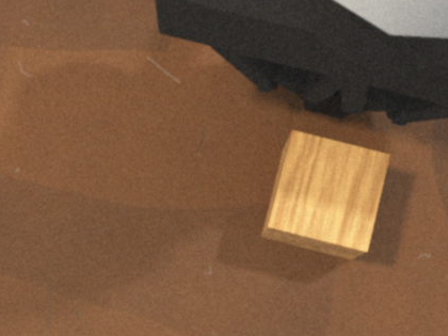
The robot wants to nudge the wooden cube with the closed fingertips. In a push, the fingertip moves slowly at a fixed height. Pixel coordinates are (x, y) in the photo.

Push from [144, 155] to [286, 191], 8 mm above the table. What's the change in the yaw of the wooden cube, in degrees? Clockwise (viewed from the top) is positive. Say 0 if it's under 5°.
0
